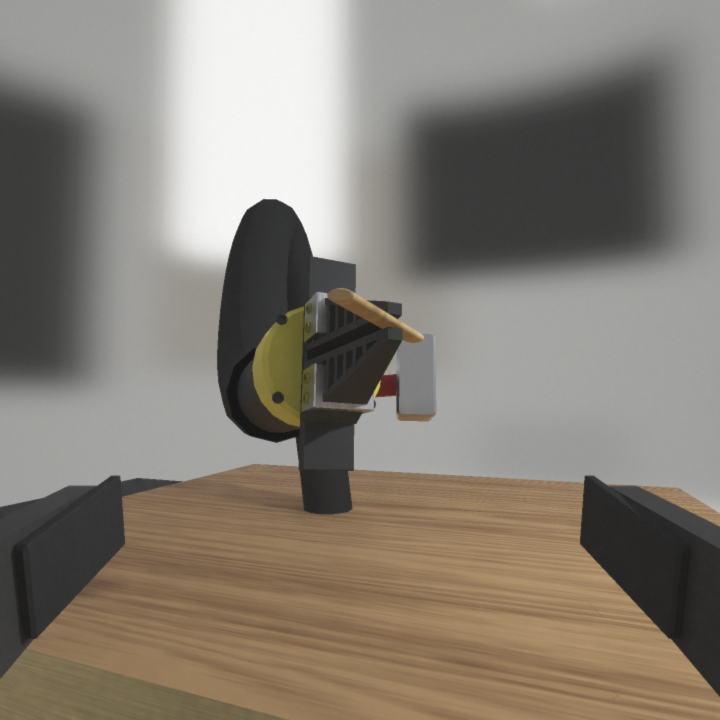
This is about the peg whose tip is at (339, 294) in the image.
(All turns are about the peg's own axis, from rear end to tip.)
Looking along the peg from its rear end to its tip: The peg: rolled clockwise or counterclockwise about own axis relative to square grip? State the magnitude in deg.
13.2° counterclockwise

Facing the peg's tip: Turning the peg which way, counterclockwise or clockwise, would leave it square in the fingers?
counterclockwise

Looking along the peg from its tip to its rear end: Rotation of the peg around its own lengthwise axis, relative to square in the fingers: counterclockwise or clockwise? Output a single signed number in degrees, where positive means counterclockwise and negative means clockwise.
-13.2

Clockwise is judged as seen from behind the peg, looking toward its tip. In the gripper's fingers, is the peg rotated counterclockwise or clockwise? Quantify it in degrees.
13.2° counterclockwise
